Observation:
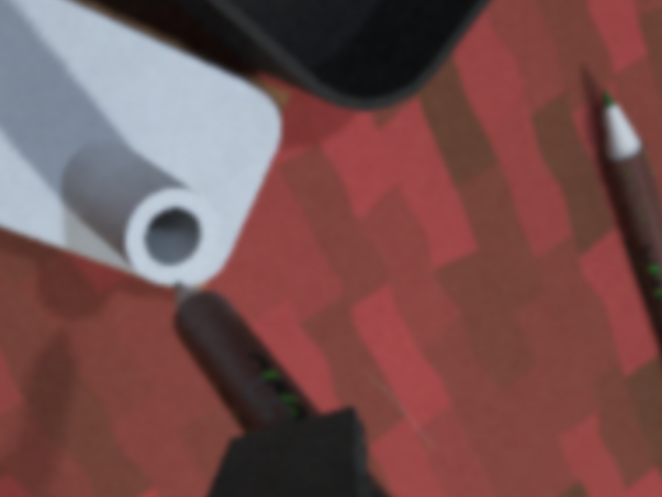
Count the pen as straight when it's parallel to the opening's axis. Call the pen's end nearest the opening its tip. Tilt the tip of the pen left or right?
Left
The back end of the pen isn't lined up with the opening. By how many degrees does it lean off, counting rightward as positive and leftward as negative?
-7°
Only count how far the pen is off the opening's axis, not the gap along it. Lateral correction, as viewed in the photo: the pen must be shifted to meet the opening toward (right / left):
Right
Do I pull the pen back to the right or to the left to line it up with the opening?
right
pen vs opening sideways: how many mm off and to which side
4 mm, left
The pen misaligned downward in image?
Yes
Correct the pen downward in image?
No
